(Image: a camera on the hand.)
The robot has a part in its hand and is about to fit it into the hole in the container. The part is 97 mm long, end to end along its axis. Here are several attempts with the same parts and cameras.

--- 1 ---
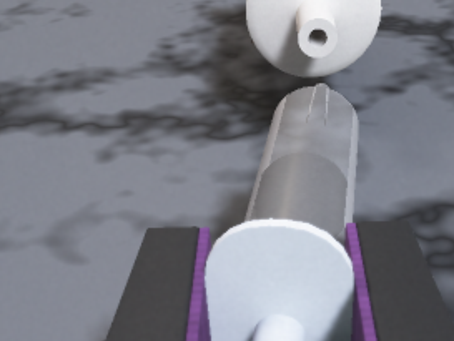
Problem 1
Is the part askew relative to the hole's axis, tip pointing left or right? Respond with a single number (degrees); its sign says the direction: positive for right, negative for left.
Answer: +7

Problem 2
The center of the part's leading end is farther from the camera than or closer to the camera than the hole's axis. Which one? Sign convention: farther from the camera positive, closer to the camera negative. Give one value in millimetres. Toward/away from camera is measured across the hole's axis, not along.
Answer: +3

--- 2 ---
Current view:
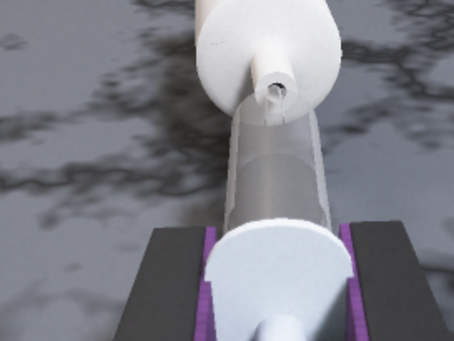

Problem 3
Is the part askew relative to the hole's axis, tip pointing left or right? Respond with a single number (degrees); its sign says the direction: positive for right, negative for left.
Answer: +4

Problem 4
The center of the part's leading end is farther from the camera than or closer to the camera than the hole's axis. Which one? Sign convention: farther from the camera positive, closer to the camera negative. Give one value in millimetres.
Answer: -1

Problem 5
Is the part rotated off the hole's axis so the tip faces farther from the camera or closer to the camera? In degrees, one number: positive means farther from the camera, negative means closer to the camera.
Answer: +1

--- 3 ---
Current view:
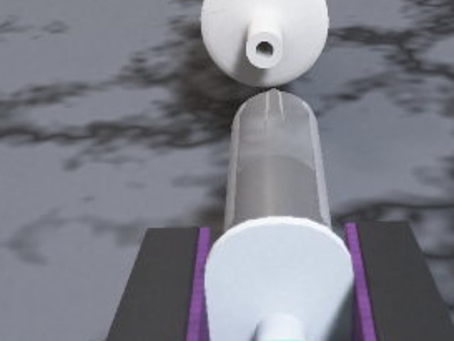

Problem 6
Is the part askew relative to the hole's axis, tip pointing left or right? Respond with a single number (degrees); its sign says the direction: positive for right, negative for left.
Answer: 0

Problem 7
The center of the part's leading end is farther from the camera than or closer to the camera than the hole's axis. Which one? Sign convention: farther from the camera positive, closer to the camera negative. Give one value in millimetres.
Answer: -1

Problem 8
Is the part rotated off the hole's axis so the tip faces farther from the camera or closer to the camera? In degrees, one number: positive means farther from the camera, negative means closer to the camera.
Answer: 0

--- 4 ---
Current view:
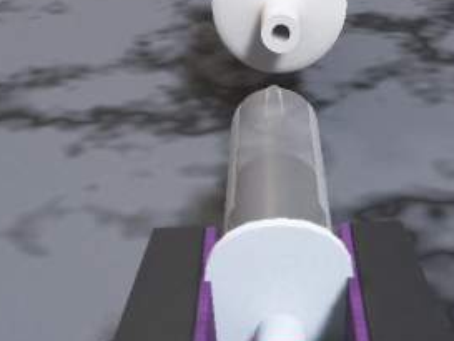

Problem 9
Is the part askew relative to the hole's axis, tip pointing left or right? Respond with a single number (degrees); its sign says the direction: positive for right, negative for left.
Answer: 0

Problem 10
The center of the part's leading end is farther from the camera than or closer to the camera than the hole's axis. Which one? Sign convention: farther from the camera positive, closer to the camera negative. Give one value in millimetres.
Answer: +4

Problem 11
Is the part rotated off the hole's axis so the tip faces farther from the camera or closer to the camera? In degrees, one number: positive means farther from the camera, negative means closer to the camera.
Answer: 0

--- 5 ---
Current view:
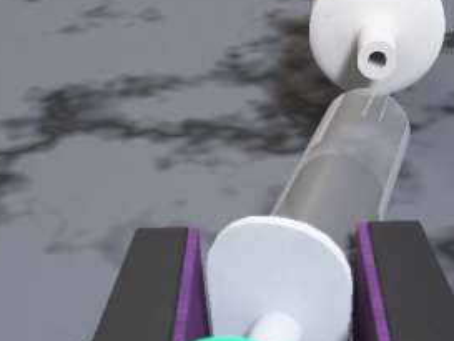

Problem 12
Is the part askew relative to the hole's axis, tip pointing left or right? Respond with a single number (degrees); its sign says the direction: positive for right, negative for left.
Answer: +11

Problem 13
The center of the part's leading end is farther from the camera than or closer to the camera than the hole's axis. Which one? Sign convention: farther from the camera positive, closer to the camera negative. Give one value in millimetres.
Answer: -2

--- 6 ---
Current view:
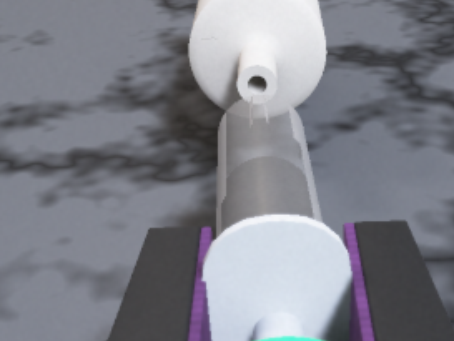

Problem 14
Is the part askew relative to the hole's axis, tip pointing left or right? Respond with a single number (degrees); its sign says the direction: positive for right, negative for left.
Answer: -2

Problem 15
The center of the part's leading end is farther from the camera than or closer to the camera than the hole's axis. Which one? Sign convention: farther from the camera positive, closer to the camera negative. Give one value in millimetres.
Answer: -2

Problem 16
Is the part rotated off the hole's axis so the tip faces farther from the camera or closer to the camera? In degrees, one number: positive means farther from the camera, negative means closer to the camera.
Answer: +2

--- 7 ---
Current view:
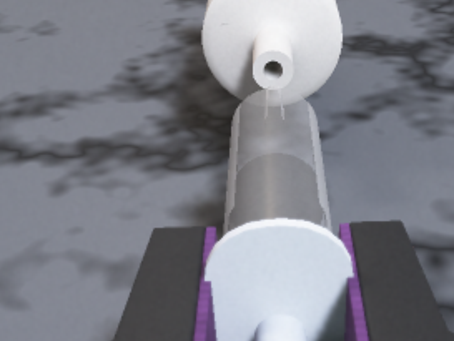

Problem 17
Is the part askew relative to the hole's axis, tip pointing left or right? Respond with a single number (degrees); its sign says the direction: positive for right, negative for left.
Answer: 0

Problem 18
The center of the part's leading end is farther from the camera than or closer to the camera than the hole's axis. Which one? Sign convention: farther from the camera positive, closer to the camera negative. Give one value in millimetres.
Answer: 0

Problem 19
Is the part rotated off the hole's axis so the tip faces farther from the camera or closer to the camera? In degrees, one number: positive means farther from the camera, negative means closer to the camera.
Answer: 0

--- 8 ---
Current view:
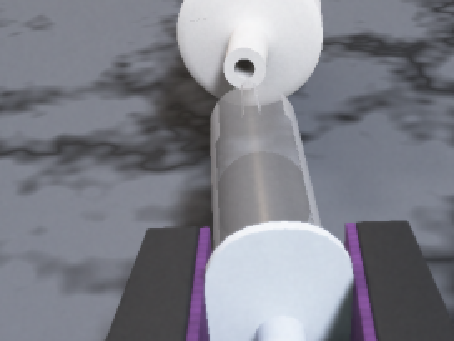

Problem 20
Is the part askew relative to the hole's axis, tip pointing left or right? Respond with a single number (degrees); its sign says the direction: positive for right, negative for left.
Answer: -6

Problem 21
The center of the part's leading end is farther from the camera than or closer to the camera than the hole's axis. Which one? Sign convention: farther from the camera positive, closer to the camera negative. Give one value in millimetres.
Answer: +2
